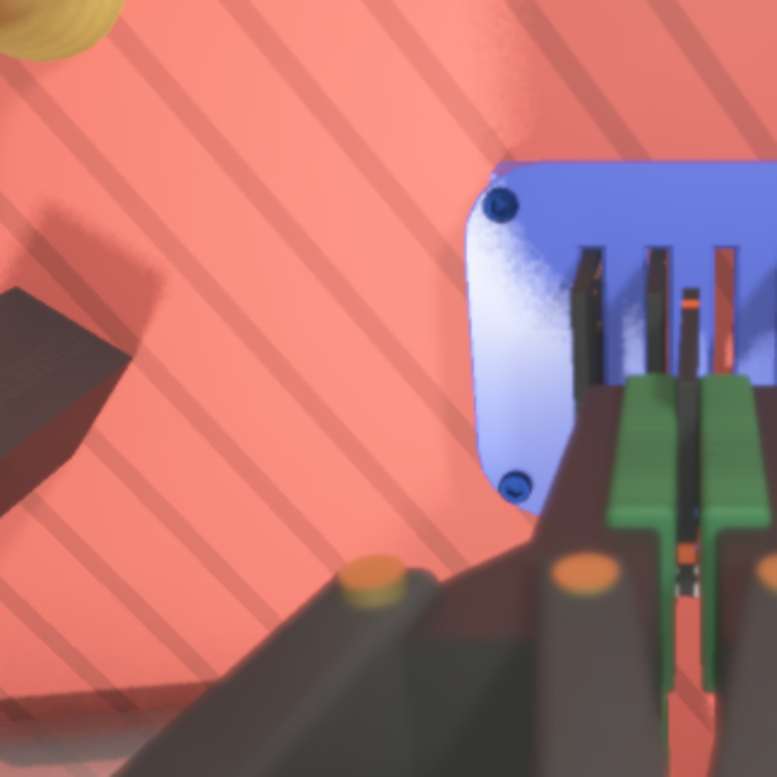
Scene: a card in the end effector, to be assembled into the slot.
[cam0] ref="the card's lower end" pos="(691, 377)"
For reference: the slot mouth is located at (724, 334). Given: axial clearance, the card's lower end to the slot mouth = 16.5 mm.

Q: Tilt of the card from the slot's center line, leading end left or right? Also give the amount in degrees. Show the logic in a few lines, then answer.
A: Leading end at (691, 377)
30 mm back along its center line: (687, 485)
If it were straight, that would be at (691, 484)
The difference has a component of 4.5 px left
At about 9.8 px/mm, that's 4.5 / 9.8 = 0.5 mm
Its back end leans asin(0.5 / 30) = 1° that way, so its leading end points right
Final answer: Right, 1 degree

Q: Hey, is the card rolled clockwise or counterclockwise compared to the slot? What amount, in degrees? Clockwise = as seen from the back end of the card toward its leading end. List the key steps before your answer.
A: Across its leading end, its midline runs from (682, 377) to (699, 377)
Matched to the slot, that would run from (682, 377) to (699, 377)
So it's rolled about 0°
Final answer: 0 degrees

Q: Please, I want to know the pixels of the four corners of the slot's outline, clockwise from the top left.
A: (714, 250), (735, 250), (732, 415), (713, 415)

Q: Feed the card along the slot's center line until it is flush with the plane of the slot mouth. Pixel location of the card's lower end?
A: (690, 334)
